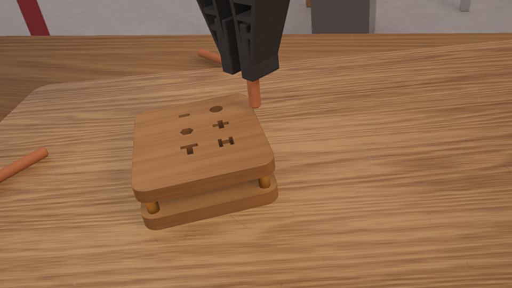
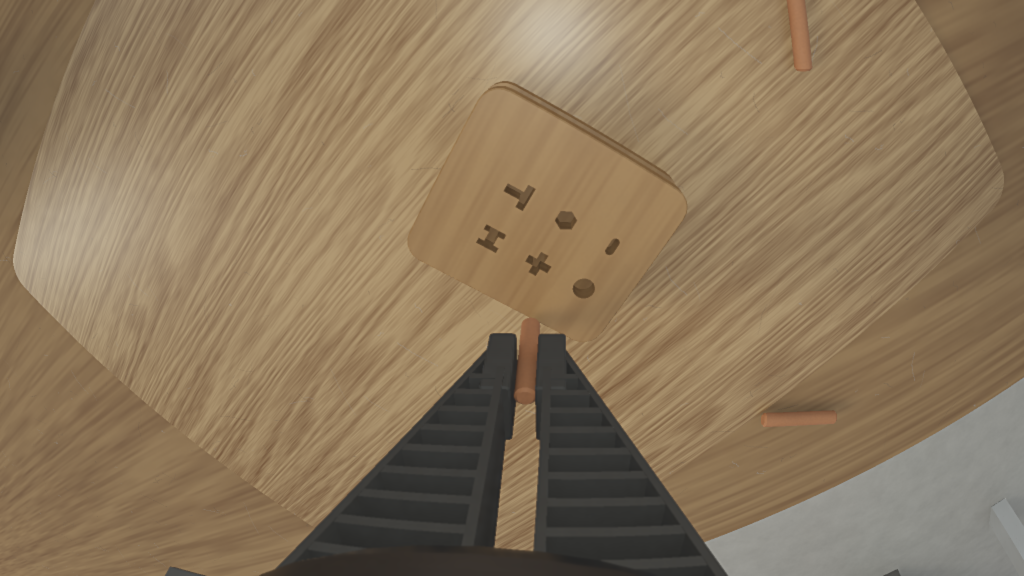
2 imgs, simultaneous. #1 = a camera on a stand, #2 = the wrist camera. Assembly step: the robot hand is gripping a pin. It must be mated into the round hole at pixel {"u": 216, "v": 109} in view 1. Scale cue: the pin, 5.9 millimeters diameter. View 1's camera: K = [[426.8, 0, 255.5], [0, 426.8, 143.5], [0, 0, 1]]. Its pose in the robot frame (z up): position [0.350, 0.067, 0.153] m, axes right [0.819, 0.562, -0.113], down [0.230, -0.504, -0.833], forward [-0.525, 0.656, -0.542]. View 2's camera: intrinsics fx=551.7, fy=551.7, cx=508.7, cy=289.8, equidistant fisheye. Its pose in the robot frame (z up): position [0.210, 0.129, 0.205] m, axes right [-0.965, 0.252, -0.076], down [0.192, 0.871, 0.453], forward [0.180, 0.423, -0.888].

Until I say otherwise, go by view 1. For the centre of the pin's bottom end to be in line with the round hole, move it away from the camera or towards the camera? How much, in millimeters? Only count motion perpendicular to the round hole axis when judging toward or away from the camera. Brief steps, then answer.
View 1: tip at (255,106), round hole at (216,109)
View 2: tip at (530,324), round hole at (583,288)
Let g be the gap along the axis, d the offset away from view 1's camera, and s the offset to the right in view 1
s ≈ 19.2 mm
In view 1 it looks -2.1 mm out along the axis: 0.89 g + 0.46 d - 0.02 s = -2.1
In view 2 it looks -17.5 mm across the axis (right is positive): 0.73 d - 0.68 s = -17.5
Solving: g = 1.2 mm, d = -6.1 mm
Final answer: away, 6.1 mm
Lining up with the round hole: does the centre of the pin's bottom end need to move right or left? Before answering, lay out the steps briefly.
Tip at (255,106), round hole at (216,109)
Gap along the axis ≈ 1.3 mm
Pushed straight in, it lands at (255,108)
Its miss has a component of 39.1 px right
Scale that way ≈ 2.03 px/mm
Offset = 39.1 / 2.03 = 19.3 mm
Final answer: left
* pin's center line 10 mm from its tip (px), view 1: (253,87)
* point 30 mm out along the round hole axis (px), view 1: (205,51)
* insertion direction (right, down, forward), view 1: [0.11, 0.83, 0.54]
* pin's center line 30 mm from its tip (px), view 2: (526,384)
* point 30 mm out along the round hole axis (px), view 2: (588,341)
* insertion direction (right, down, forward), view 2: [0.08, -0.45, 0.89]
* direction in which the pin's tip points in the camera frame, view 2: [0.07, -0.49, 0.87]
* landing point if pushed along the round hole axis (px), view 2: (531,322)
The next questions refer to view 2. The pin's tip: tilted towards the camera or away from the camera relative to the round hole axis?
towards
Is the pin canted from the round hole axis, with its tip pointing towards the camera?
yes
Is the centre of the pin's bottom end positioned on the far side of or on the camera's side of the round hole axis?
far side
